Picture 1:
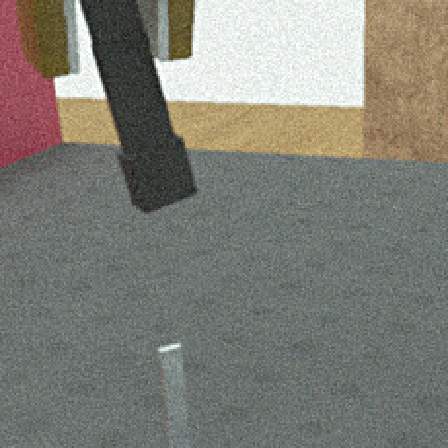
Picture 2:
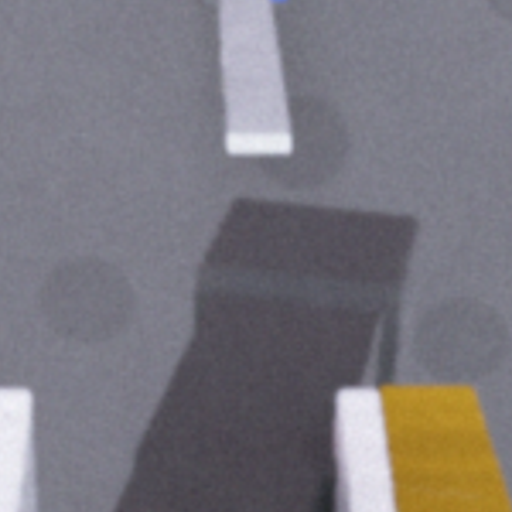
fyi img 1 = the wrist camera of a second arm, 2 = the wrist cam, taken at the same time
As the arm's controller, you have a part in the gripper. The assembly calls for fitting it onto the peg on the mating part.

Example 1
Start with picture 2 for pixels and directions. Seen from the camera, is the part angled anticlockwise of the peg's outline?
No
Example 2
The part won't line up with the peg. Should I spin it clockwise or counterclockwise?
Spin it 2° counterclockwise.
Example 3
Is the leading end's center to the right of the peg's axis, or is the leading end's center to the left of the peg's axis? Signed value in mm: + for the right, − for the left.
3
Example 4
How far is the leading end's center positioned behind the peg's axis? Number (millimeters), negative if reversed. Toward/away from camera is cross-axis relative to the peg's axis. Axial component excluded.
-2
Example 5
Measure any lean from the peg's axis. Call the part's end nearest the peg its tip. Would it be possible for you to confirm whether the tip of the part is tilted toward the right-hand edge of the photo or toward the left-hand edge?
It is tilted toward the right-hand edge.
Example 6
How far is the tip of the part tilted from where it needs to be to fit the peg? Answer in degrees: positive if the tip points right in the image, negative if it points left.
+12°
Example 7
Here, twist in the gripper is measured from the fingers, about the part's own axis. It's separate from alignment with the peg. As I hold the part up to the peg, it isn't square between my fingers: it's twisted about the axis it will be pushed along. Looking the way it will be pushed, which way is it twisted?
Clockwise
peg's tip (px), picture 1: (169, 347)
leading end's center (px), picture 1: (164, 199)
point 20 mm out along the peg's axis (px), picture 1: (161, 265)
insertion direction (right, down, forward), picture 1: [0.06, 0.86, 0.51]
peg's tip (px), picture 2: (259, 143)
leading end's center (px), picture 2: (321, 267)
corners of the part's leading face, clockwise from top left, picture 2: (232, 195), (421, 215), (410, 339), (226, 317)
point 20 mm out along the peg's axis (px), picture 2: (268, 227)
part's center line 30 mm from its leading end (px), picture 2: (245, 472)
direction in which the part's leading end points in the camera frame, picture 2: [0.20, -0.38, 0.90]
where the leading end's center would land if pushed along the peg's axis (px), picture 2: (296, 116)
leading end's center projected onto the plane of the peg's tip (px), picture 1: (177, 341)
